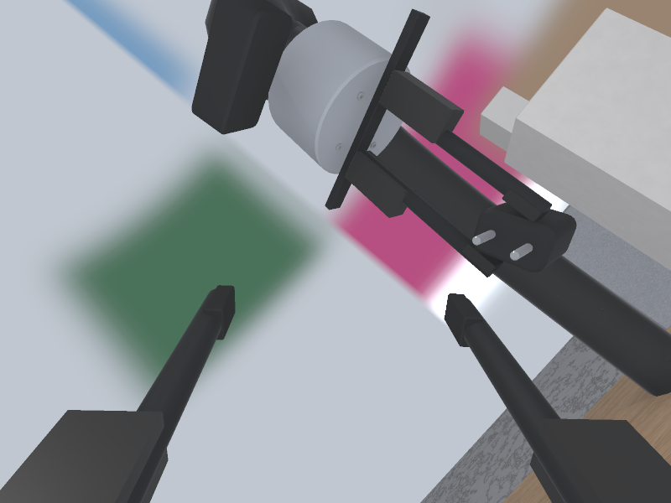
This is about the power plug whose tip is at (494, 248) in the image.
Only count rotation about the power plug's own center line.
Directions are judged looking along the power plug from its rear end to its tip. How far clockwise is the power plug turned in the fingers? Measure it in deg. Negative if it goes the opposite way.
20
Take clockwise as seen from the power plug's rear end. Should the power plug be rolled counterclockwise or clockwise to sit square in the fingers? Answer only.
counterclockwise
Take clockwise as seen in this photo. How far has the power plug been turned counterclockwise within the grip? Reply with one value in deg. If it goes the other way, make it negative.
20
